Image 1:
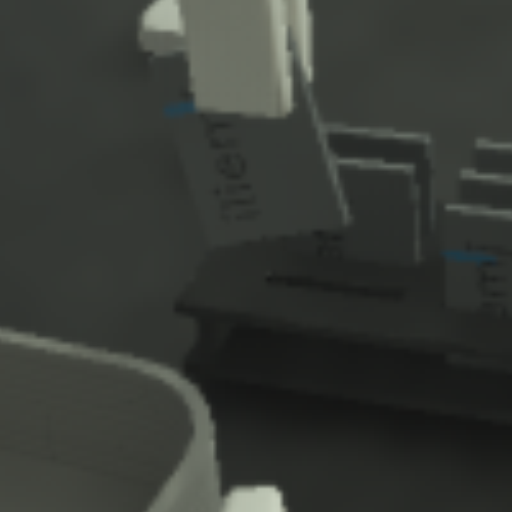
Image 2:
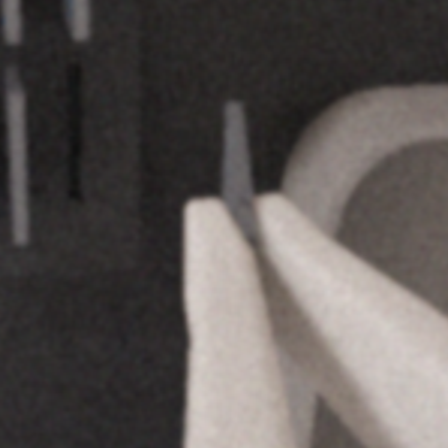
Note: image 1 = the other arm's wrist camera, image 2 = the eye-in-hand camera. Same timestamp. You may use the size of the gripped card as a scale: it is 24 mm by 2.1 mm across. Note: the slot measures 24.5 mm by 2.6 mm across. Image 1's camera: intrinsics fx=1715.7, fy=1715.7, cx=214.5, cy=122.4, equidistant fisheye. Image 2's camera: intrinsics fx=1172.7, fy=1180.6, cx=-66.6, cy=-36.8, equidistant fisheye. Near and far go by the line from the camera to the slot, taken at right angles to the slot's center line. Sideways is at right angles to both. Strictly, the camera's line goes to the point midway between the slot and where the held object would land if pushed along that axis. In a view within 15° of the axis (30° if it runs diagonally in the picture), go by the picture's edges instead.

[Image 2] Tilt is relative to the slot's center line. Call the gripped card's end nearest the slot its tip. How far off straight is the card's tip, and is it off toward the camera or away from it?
11°, toward the camera

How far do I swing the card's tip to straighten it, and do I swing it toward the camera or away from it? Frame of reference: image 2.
11°, away from the camera

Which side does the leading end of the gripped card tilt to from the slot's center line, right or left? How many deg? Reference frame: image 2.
Right, 15 degrees

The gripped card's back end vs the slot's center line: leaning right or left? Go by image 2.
Left

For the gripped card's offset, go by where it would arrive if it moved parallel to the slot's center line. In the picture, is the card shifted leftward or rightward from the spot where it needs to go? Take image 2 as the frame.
It's shifted rightward.

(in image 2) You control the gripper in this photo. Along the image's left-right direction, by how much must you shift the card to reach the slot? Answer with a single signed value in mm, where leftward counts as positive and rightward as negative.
+19.6 mm

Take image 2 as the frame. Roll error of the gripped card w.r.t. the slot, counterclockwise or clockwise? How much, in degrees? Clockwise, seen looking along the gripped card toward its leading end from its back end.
0 degrees
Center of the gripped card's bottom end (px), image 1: [280, 235]
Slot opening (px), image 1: [334, 286]
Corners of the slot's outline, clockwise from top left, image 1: [270, 273], [404, 291], [400, 300], [265, 281]
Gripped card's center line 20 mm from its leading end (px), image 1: [241, 116]
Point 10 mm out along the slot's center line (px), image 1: [330, 238]
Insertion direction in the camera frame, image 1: [0.10, 0.87, 0.49]
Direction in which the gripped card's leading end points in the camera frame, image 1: [0.30, 0.92, 0.24]
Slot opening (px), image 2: [75, 135]
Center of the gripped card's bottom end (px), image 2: [230, 170]
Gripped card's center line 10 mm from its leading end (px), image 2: [234, 209]
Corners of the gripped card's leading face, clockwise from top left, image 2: [227, 102], [241, 102], [233, 233], [220, 233]
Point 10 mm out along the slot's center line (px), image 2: [80, 151]
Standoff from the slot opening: 24.7 mm
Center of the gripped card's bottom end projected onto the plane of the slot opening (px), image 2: [200, 127]
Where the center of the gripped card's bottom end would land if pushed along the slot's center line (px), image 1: [292, 361]
